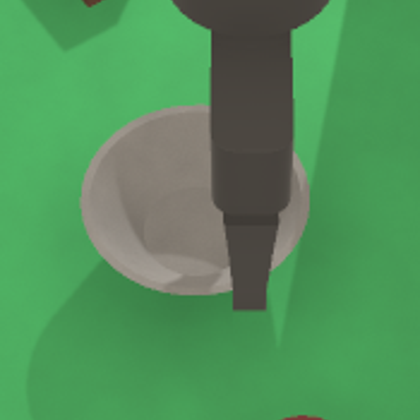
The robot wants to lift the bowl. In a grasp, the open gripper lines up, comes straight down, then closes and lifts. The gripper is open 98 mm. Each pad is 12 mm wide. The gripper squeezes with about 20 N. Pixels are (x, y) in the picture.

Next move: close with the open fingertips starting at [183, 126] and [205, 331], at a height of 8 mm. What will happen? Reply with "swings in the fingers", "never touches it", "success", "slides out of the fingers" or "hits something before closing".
success
